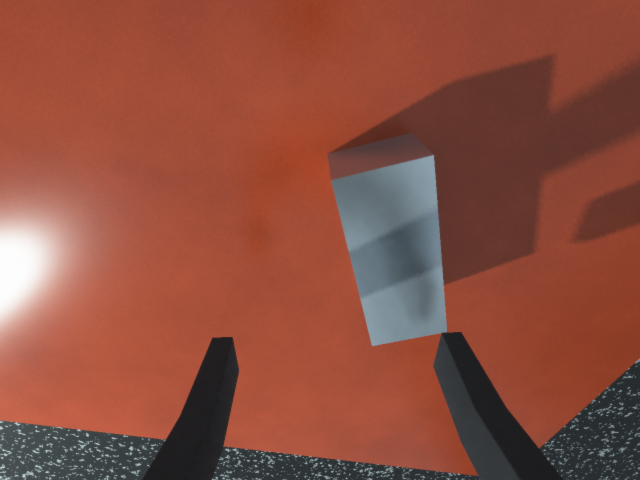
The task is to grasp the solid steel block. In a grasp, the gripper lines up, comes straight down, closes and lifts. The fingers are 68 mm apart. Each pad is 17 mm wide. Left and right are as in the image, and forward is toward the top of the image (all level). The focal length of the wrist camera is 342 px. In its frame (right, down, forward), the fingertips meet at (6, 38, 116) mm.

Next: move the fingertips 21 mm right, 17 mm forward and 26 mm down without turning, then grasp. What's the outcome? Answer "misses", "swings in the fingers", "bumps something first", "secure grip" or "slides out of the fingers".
secure grip

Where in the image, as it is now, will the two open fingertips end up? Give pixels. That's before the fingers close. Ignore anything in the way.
(300, 267) and (480, 264)

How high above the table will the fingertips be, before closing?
10 mm

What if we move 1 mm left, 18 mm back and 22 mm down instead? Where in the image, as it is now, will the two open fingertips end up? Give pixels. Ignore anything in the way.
(247, 341) and (409, 337)

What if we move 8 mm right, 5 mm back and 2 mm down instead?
(263, 357) and (456, 353)

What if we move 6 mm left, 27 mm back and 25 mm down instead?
(239, 351) and (394, 347)

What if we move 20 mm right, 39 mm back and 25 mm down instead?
(299, 367) and (446, 364)
